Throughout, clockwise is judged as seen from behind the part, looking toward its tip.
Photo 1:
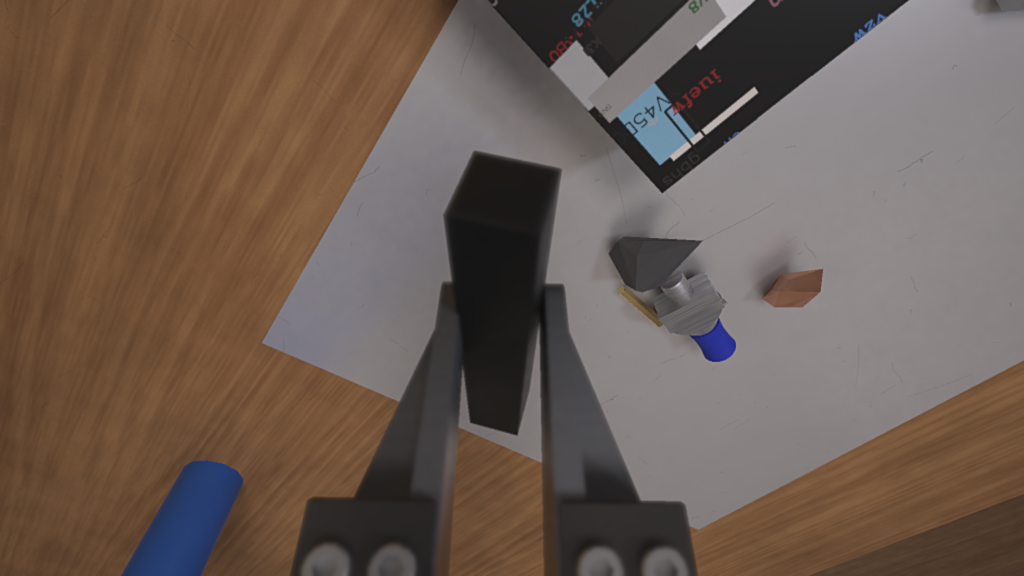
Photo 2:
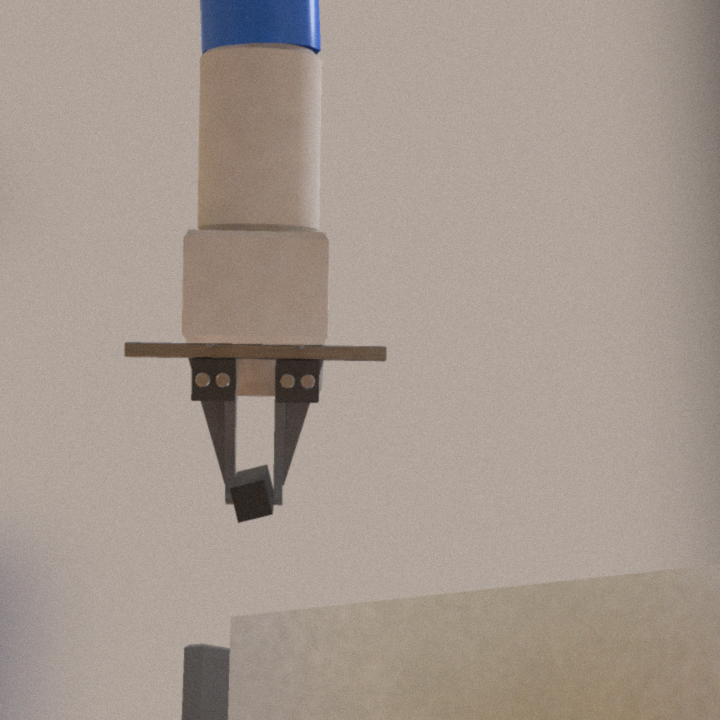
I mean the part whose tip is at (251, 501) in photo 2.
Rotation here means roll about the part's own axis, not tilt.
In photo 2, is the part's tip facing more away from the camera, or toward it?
toward
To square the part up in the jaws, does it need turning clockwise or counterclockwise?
counterclockwise
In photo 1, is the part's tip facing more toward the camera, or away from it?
away
